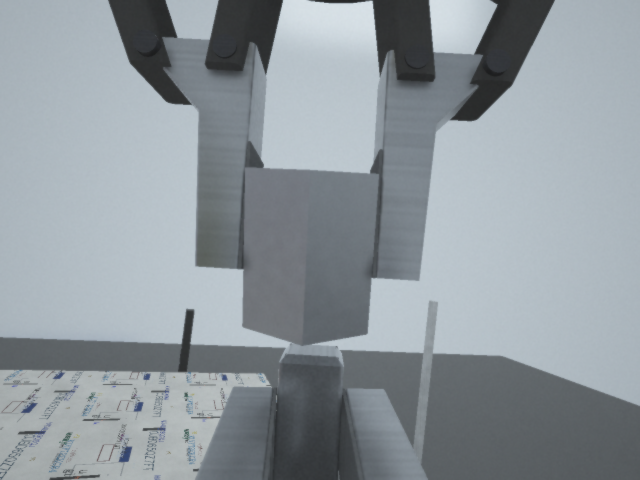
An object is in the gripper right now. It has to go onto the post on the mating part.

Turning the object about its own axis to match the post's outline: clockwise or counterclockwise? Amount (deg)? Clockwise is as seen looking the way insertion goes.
0°

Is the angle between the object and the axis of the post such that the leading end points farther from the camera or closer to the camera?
farther

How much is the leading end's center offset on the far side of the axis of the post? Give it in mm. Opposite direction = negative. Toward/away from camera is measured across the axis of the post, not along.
0.6

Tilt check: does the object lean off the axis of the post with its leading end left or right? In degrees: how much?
right, 1°

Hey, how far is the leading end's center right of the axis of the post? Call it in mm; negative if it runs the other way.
-1.6

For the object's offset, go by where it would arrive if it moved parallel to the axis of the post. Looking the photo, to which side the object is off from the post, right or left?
Left

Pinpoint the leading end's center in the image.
(306, 318)

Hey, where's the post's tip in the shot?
(312, 349)

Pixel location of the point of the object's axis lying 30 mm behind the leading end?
(313, 175)

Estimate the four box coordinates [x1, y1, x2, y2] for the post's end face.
[285, 343, 338, 357]

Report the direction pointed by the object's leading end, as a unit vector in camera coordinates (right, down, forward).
[-0.05, 0.99, 0.16]

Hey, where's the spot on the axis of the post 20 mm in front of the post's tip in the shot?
(318, 254)

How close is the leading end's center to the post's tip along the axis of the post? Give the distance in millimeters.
6.2 mm

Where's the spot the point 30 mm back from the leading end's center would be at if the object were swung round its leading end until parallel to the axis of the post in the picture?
(314, 179)

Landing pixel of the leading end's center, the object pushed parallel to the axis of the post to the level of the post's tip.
(305, 348)

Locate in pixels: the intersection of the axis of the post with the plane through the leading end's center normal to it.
(314, 319)
